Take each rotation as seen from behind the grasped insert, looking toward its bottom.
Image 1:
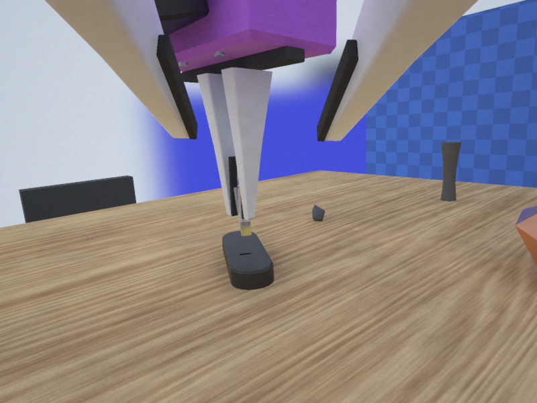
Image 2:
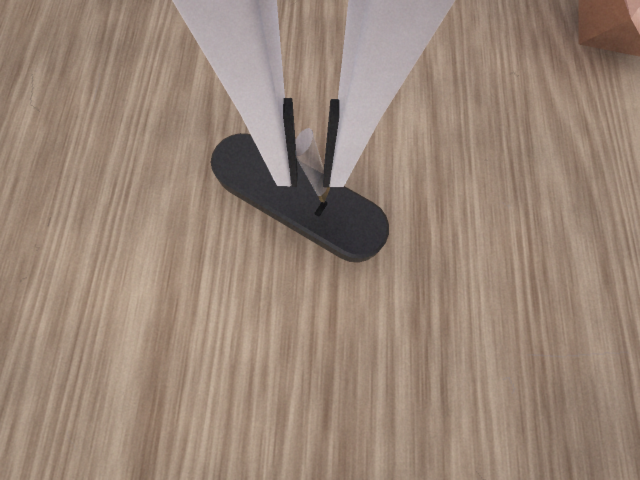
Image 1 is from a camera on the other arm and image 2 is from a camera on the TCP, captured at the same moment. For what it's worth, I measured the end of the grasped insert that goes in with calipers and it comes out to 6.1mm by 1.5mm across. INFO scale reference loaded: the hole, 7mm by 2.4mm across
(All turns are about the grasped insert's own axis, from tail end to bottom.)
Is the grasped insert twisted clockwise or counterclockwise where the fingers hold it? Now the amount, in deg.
20 deg clockwise
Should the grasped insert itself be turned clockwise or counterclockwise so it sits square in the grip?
Counterclockwise
